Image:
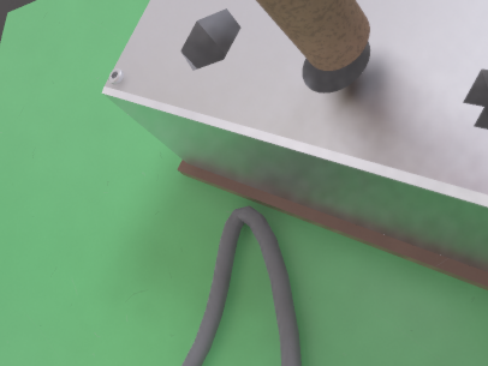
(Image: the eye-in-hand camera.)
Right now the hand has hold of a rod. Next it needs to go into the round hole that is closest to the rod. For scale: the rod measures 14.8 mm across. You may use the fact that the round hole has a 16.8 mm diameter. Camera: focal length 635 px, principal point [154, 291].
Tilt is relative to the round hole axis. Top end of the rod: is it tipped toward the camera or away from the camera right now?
toward
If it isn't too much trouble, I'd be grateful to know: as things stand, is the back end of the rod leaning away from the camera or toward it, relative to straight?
Toward
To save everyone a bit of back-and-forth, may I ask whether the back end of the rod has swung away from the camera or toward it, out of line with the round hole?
Toward
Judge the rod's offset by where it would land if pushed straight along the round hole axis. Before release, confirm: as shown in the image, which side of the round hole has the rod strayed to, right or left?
Right
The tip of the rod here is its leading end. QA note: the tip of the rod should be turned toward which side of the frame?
Left
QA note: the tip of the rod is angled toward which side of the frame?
Right
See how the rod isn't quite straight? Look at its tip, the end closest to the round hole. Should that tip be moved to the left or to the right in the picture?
Left
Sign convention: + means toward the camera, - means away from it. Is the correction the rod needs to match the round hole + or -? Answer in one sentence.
The correction is -.
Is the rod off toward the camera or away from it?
toward
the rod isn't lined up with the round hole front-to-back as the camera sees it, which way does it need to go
back, away from the camera
